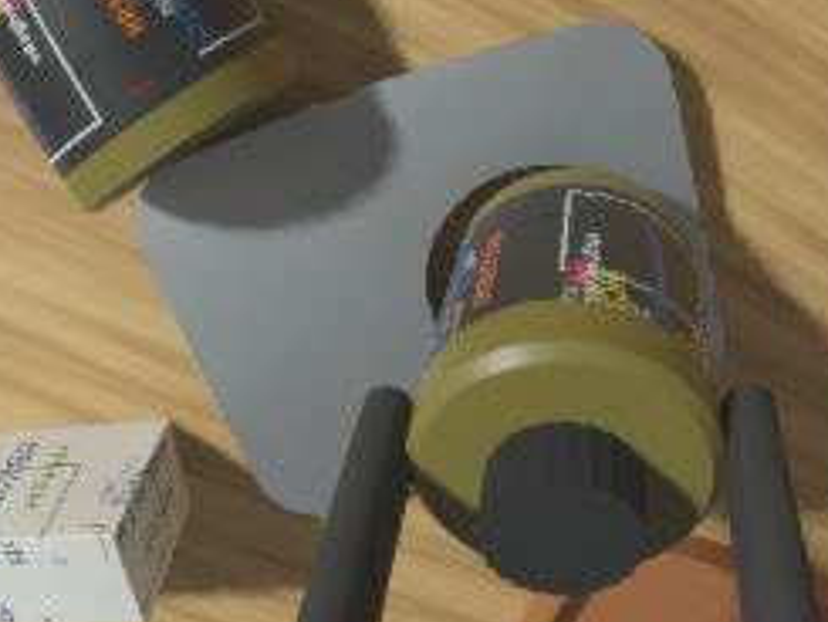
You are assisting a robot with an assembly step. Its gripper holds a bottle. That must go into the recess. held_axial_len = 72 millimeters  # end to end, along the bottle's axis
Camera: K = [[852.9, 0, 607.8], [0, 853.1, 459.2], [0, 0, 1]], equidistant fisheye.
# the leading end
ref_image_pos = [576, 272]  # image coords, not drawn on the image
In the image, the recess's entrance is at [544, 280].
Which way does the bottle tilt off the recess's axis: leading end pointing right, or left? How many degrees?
11° right
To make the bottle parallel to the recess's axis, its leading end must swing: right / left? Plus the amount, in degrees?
11° left
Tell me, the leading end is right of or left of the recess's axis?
Right
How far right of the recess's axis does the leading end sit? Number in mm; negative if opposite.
7
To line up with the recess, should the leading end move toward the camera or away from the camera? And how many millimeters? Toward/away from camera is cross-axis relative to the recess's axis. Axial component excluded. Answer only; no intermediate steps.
2 mm away
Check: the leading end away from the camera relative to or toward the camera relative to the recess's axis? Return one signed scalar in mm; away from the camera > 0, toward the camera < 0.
-2
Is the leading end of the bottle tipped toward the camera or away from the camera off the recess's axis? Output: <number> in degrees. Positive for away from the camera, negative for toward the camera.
-7
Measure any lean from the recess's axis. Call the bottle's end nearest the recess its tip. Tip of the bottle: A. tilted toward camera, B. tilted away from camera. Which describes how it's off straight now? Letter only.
A
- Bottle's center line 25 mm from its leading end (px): [572, 343]
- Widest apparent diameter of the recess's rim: 237 px
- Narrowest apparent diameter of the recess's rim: 217 px
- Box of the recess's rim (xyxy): [425, 165, 661, 385]
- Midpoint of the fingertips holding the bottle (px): [567, 416]
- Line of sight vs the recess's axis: 22°
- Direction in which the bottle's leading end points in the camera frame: [0.00, -0.68, 0.73]
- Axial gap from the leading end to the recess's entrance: 6 mm
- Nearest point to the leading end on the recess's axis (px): [547, 292]
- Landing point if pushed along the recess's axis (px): [572, 261]
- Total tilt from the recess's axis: 13°
